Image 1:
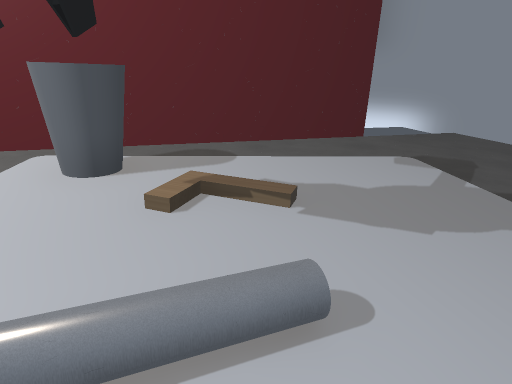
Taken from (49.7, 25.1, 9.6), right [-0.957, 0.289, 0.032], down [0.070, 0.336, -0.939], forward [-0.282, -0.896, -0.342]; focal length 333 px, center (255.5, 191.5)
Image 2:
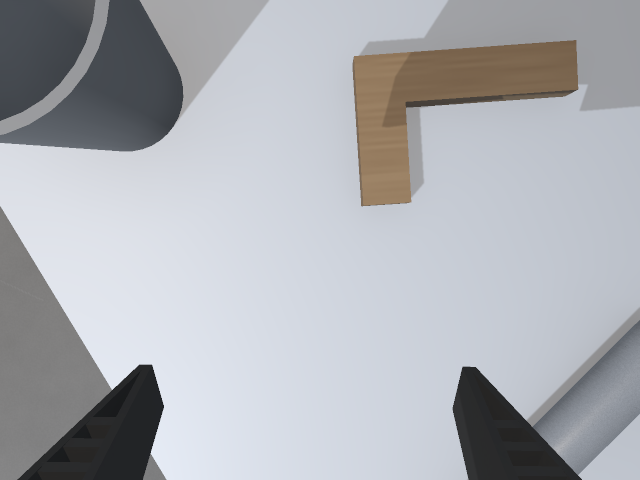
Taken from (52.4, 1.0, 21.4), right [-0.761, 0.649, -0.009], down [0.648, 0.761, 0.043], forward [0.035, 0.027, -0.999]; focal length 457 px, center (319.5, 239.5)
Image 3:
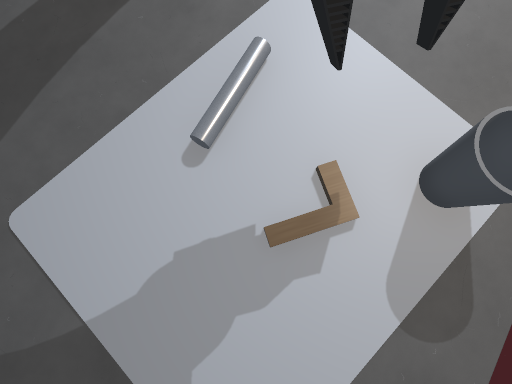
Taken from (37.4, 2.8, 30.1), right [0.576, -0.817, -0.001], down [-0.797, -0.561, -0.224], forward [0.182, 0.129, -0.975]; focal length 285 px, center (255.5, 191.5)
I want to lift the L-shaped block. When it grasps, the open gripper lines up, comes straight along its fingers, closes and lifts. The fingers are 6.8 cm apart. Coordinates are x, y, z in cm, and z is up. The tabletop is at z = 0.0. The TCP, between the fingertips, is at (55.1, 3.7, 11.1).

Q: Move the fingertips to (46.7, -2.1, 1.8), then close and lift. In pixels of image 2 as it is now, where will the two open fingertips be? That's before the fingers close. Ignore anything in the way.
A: (298, 76) and (459, 77)

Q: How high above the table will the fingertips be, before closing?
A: 1.8 cm

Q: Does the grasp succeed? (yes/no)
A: no
